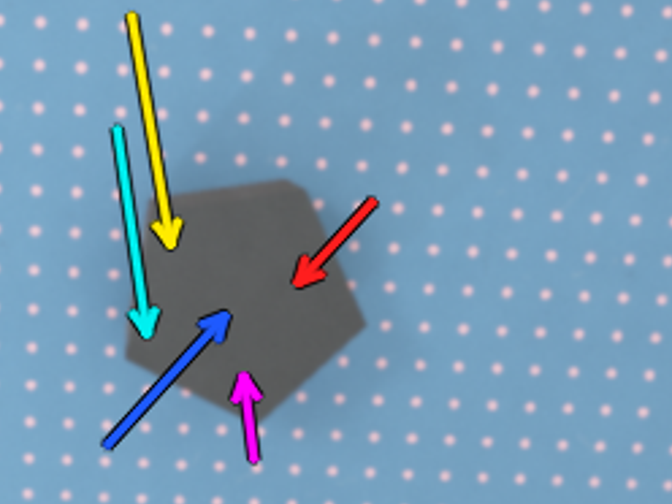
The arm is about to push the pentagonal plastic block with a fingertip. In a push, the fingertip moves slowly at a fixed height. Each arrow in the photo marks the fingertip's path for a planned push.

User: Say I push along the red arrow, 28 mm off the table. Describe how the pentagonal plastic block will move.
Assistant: It slides, and turns clockwise by about 15° (seen from above).
